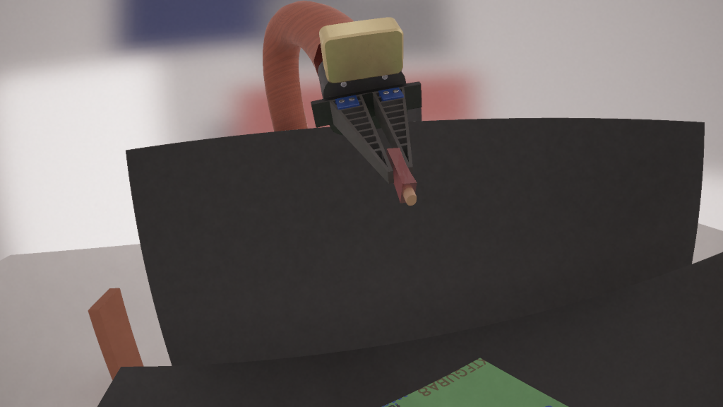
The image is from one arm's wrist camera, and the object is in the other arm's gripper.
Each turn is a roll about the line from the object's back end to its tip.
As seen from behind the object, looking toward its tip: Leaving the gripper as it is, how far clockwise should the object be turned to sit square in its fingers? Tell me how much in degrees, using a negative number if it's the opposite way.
8

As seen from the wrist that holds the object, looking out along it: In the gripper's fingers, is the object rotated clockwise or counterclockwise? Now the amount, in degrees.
Counterclockwise, 8°
